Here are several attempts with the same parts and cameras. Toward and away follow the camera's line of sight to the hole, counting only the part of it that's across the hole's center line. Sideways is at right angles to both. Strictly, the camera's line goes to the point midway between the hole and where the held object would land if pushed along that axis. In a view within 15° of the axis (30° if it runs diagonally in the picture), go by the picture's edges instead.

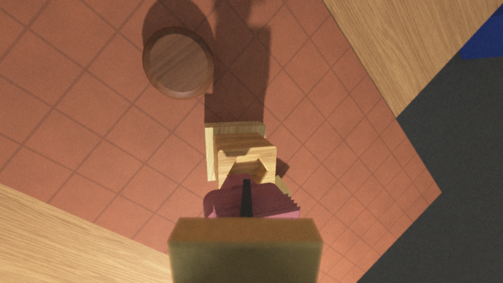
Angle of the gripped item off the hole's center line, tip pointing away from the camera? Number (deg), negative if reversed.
0.5
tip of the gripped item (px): [237, 189]
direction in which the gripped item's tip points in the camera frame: [-0.31, -0.25, 0.92]

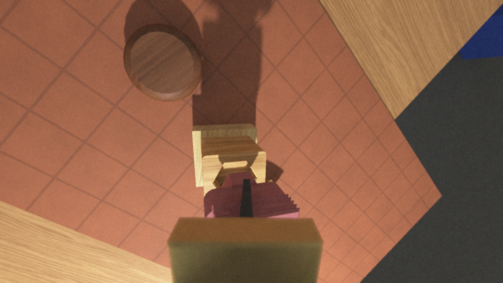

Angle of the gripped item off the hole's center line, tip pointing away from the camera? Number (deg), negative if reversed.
0.0

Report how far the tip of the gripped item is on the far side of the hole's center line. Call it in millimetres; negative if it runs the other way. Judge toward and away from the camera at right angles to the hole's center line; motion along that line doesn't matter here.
0.0
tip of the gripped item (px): [238, 187]
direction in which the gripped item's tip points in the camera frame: [-0.27, -0.28, 0.92]

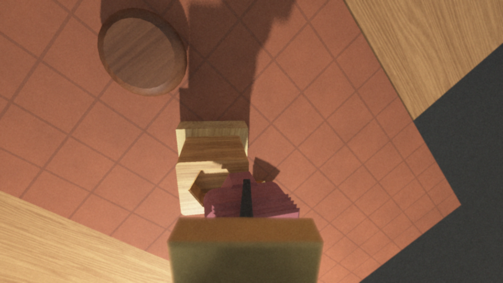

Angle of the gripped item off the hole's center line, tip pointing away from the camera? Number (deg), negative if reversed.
4.9

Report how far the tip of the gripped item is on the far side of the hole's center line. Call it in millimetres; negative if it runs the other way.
1.2
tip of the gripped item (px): [238, 187]
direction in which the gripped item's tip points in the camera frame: [-0.27, -0.28, 0.92]

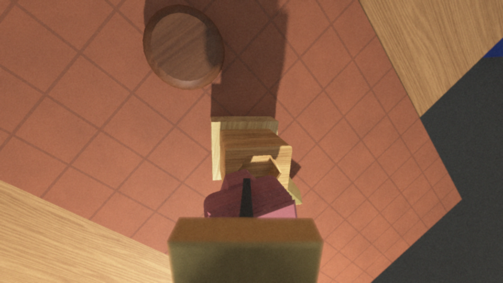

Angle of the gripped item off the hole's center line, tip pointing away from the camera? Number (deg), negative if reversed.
1.1

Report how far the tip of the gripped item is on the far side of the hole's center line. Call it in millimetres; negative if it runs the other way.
1.0
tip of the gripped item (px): [238, 186]
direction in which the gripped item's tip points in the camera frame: [-0.27, -0.28, 0.92]

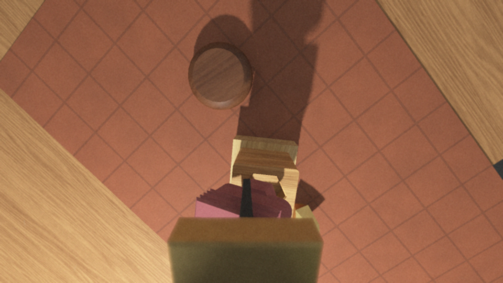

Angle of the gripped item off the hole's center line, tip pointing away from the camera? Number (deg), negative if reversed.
5.9

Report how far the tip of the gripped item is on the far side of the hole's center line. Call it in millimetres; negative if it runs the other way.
-0.2
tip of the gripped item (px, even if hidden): [260, 197]
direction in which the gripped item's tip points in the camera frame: [0.36, -0.10, 0.93]

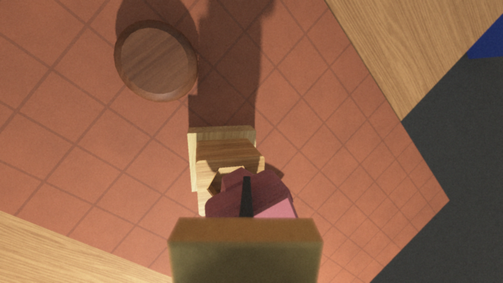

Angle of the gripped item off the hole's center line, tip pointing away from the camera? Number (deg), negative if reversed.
-0.2

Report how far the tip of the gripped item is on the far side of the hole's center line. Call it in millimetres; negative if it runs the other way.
-0.6
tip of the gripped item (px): [238, 185]
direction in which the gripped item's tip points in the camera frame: [-0.27, -0.28, 0.92]

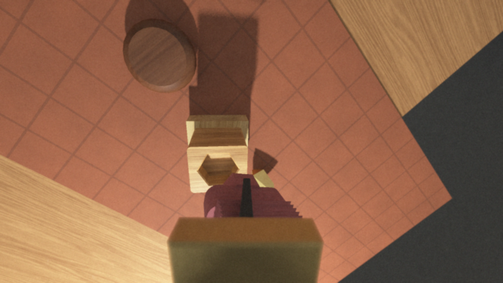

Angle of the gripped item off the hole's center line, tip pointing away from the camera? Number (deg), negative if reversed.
5.2
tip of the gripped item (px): [238, 188]
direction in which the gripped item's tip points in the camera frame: [-0.27, -0.28, 0.92]

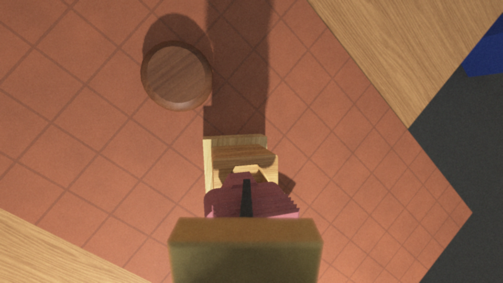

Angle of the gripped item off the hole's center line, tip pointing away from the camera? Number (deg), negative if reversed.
-8.2
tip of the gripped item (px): [238, 187]
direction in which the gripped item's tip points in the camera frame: [-0.27, -0.28, 0.92]
